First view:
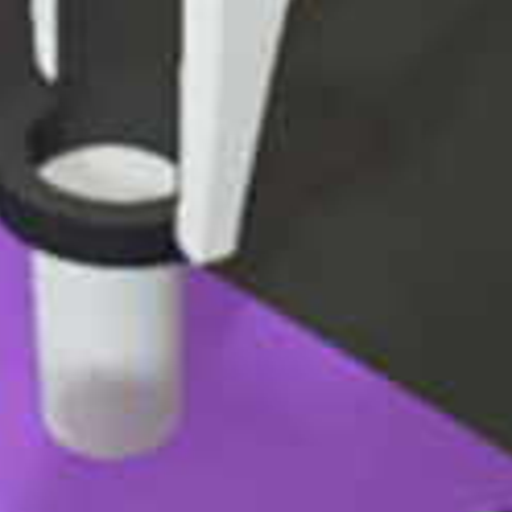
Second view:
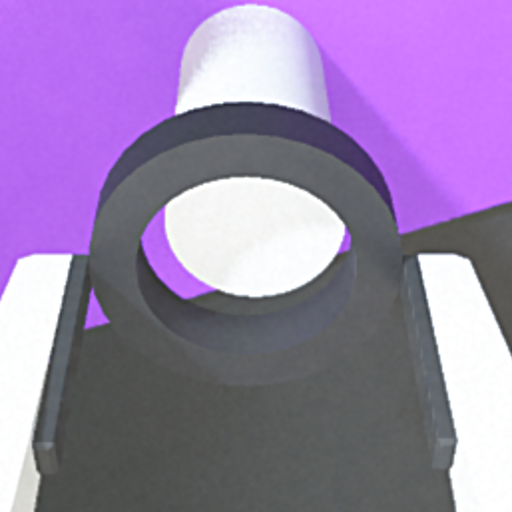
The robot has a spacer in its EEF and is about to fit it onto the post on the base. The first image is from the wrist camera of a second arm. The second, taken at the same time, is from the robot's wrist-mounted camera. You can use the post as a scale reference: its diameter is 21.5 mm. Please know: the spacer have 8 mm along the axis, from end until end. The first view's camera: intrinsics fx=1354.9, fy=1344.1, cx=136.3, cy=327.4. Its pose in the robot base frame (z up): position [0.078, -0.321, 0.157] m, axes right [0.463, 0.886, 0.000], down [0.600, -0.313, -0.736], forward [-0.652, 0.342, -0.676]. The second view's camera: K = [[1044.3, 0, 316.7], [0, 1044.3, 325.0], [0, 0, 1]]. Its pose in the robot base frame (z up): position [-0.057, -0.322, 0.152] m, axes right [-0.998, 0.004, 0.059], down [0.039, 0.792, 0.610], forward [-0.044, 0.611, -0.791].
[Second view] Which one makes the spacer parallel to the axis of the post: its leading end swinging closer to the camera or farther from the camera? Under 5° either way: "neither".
neither
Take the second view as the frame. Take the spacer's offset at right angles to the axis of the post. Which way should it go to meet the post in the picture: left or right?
Right
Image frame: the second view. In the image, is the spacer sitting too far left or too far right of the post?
Left
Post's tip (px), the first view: (108, 193)
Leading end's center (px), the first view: (118, 190)
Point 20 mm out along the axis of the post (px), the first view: (106, 67)
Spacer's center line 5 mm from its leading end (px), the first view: (119, 159)
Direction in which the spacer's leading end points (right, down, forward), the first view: [-0.04, 0.75, 0.66]
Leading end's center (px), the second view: (246, 234)
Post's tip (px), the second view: (255, 223)
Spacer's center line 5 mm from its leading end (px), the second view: (247, 259)
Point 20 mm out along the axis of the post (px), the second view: (257, 324)
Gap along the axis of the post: 1 mm
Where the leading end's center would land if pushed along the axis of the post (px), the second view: (246, 230)
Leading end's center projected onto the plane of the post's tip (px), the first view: (118, 195)
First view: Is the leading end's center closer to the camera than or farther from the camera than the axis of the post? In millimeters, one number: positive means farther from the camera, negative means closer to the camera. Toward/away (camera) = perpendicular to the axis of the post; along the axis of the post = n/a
-1
